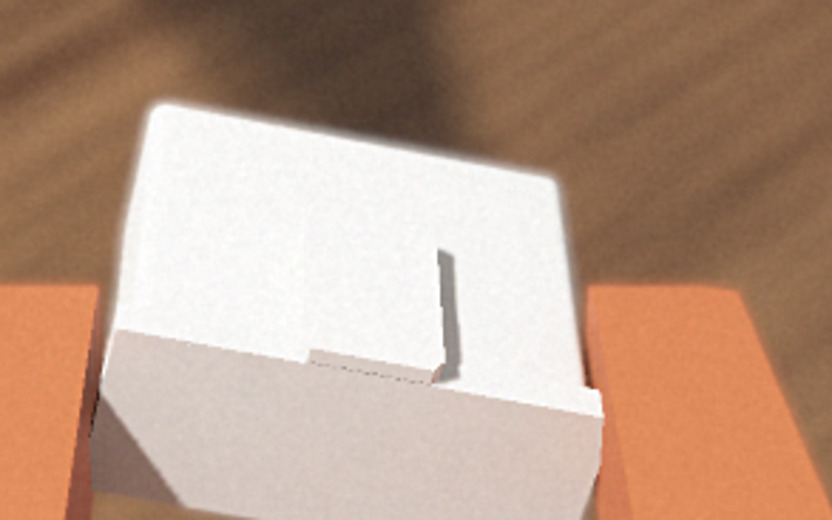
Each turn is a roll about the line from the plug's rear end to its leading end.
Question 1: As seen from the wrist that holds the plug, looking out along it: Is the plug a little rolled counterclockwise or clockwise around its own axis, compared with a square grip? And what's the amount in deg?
13° clockwise
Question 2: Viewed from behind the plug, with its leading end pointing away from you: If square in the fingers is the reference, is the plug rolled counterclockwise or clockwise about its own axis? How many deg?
13° clockwise
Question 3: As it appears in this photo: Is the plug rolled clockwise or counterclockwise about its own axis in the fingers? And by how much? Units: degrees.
13° clockwise
